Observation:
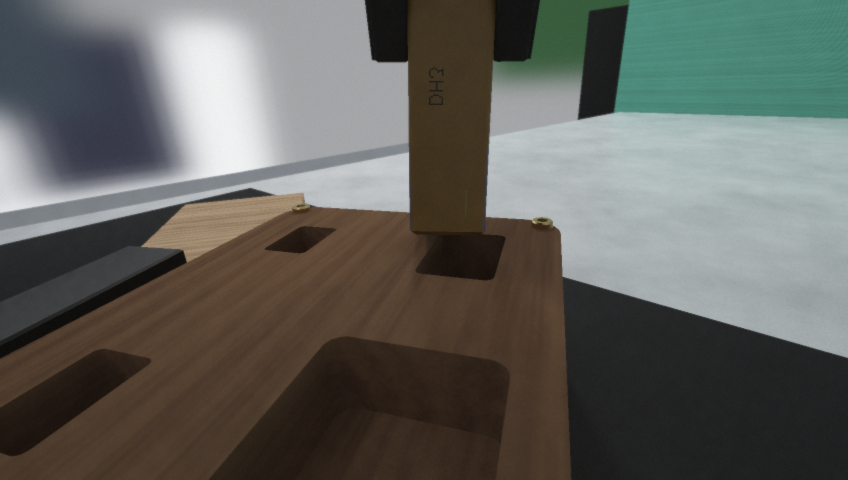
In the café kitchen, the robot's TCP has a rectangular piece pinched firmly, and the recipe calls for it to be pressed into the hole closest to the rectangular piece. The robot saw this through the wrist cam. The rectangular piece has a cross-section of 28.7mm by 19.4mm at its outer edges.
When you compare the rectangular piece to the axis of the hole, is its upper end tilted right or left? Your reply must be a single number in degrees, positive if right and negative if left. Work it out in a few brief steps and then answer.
Bottom at [447, 222]
50 mm back along its center line: [450, 29]
If it were straight, that would be at [443, 25]
The difference has a component of 6.9 px right
At about 4.09 px/mm, that's 6.9 / 4.09 = 1.7 mm
Its upper end leans asin(1.7 / 50) = 2° that way, so its bottom points left
Answer: 2
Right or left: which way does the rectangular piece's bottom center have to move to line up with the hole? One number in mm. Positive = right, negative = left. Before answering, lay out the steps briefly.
Bottom at [447, 222], hole at [464, 252]
Gap along the axis ≈ 5.6 mm
Pushed straight in, it lands at [447, 240]
Its miss has a component of 16.3 px left
Scale that way ≈ 3.55 px/mm
Offset = 16.3 / 3.55 = 4.6 mm
Answer: 4.6
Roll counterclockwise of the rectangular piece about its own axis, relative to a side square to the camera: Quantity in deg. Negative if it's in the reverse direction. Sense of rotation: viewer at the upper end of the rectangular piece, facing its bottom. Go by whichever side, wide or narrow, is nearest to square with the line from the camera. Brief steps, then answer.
Across its bottom, its midline runs from [417, 221] to [476, 222]
Square to the camera, that would run from [417, 221] to [476, 222]
So it's rolled about 0°
Answer: 0
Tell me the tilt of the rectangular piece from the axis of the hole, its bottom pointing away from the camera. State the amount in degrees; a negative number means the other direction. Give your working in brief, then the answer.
Bottom at [447, 222]
50 mm back along its center line: [450, 29]
If it were straight, that would be at [443, 25]
The difference has a component of 2.4 px away from the camera
At about 0.49 px/mm, that's 2.4 / 0.49 = 4.9 mm
Its upper end leans asin(4.9 / 50) = 6° that way, so its bottom points towards the camera
Answer: -6
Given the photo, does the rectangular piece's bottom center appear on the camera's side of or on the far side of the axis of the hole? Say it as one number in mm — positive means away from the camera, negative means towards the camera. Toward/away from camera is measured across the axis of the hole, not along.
8.9
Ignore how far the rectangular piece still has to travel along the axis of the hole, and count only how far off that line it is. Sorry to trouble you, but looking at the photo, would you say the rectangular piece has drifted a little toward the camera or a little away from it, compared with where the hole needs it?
away
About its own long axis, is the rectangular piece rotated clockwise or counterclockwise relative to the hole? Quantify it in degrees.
Counterclockwise, 14°
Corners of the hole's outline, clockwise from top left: [442, 231], [506, 235], [493, 281], [412, 272]
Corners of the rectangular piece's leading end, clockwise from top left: [420, 211], [474, 212], [480, 235], [413, 234]
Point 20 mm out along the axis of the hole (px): [463, 180]
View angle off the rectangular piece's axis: 76°
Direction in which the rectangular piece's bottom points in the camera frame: [0.00, 0.96, 0.29]
